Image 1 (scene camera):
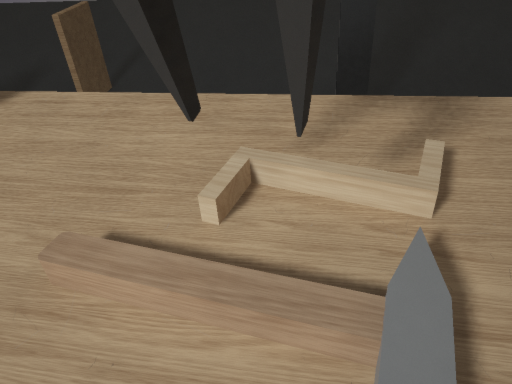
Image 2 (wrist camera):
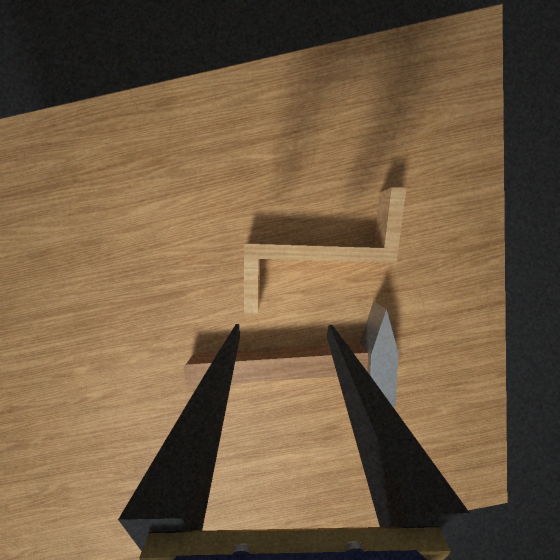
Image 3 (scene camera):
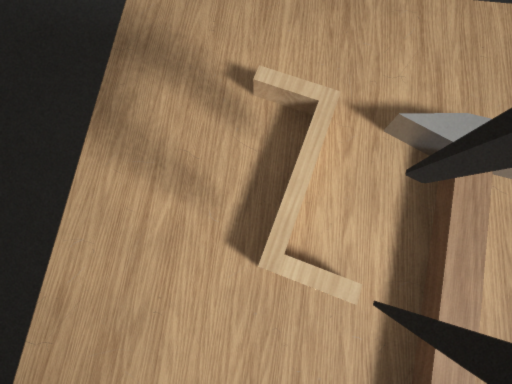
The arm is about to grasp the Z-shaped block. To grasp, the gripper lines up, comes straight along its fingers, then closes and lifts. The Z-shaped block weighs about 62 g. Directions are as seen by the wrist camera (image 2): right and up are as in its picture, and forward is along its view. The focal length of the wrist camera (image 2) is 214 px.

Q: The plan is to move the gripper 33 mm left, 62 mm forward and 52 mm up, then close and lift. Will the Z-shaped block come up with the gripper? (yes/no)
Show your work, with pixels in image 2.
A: Open fingertips: (219, 268) and (284, 269)
Their height above the table: 14 mm
Way in: clear.
The fingers overlap it by 13 mm from their tips.
Width at the pads: 14 mm
Once gripped, the pads press on it head-on.
Weight: about 62 g
Center of mass: (319, 252)
The pads can hold that.
Answer: yes

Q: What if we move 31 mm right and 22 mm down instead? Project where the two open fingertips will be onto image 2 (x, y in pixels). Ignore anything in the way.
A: (278, 357) and (365, 357)

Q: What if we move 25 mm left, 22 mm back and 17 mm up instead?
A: (197, 312) and (298, 313)

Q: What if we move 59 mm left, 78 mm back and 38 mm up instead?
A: (69, 284) and (233, 286)

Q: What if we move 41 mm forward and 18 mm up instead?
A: (247, 301) and (318, 302)

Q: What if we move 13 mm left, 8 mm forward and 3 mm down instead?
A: (225, 331) and (310, 332)

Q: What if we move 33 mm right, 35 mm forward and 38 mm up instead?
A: (280, 282) and (353, 283)

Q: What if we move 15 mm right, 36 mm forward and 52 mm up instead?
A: (261, 267) and (334, 268)

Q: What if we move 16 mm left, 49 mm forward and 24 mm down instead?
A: (232, 341) and (301, 342)
